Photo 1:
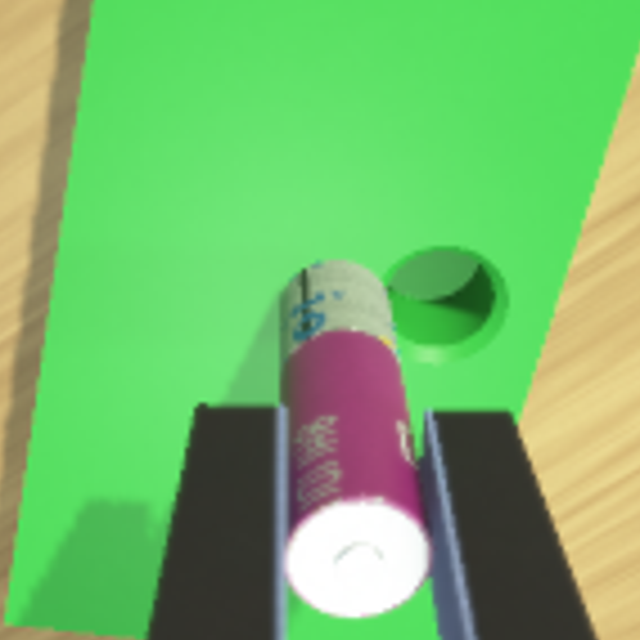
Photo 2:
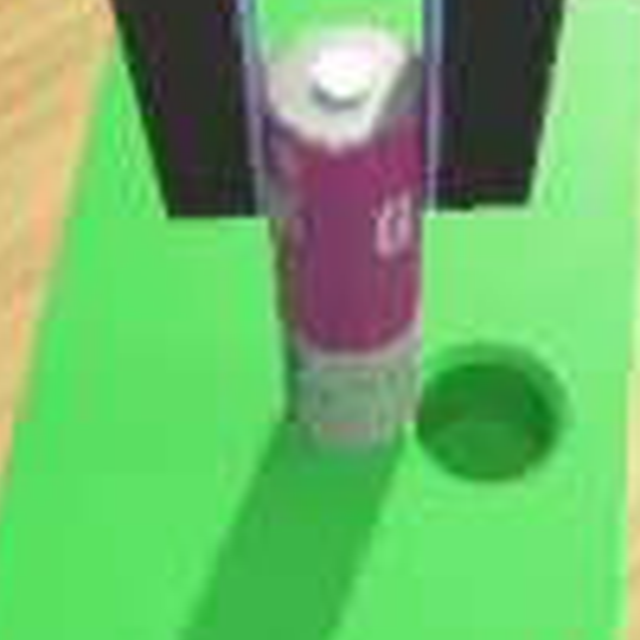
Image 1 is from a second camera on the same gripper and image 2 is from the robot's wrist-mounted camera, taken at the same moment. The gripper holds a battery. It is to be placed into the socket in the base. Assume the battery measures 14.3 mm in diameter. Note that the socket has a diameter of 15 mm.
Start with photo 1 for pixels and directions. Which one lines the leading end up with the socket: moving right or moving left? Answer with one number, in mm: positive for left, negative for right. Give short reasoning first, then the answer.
Leading end at (334, 307), socket at (440, 306)
Gap along the axis ≈ 3.1 mm
Pushed straight in, it lands at (333, 295)
Its miss has a component of 104.5 px left
Scale that way ≈ 7.57 px/mm
Offset = 104.5 / 7.57 = 13.8 mm
Answer: -13.8
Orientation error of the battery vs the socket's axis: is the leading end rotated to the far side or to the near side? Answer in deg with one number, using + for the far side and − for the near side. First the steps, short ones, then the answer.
Leading end at (334, 307)
50 mm back along its center line: (359, 560)
If it were straight, that would be at (359, 577)
The difference has a component of 16.0 px to the near side
At about 8.18 px/mm, that's 16.0 / 8.18 = 2.0 mm
Its tail end leans asin(2.0 / 50) = 2° that way, so its leading end points to the far side
Answer: 2
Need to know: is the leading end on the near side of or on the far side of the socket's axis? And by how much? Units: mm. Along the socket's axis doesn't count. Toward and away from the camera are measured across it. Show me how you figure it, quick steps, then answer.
Photo 1: leading end at (334, 307), socket at (440, 306)
Photo 2: leading end at (350, 393), socket at (484, 413)
Let g be the gap along the axis, d the offset away from photo 1's camera, and s the offset to the right in photo 1
s ≈ -13.8 mm
In photo 1 it looks -2.9 mm out along the axis: 0.52 g + 0.85 d + 0.06 s = -2.9
In photo 2 it looks 0.5 mm out along the axis: 0.48 g - 0.81 d + 0.32 s = 0.5
Solving: g = 3.0 mm, d = -4.3 mm
Answer: 4.3 mm to the near side
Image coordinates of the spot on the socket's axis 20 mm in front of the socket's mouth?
(461, 391)
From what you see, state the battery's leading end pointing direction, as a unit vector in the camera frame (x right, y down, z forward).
[-0.07, -0.38, 0.92]
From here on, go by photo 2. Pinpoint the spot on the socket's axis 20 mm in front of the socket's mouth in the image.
(496, 315)
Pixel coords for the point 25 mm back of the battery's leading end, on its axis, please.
(347, 255)
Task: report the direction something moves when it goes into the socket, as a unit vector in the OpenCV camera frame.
[0.02, 0.52, 0.85]
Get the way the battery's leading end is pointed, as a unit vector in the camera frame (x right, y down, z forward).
[0.02, 0.56, 0.83]
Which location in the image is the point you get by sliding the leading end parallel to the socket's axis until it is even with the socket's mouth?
(350, 407)
